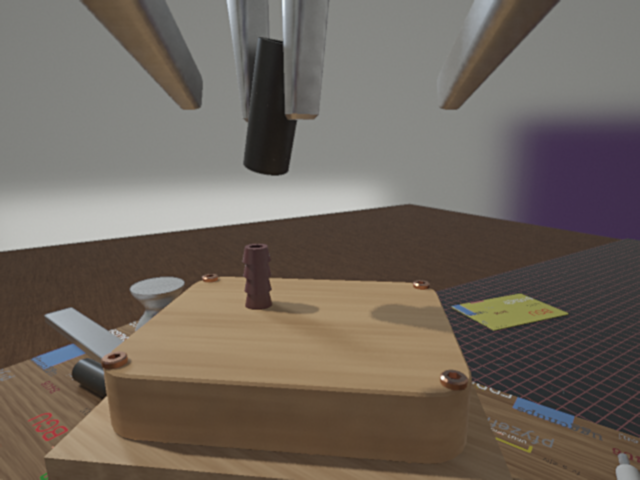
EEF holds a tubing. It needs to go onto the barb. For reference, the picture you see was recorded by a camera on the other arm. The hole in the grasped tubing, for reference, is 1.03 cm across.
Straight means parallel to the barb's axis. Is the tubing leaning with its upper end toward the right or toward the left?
Its upper end is leaning toward the right.
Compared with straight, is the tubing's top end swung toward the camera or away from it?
The top end is swung toward the camera.
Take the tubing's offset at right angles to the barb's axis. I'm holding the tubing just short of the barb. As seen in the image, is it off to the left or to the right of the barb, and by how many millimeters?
To the right, 4.4 mm
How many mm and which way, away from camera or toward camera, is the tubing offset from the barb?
2.7 mm away from the camera.
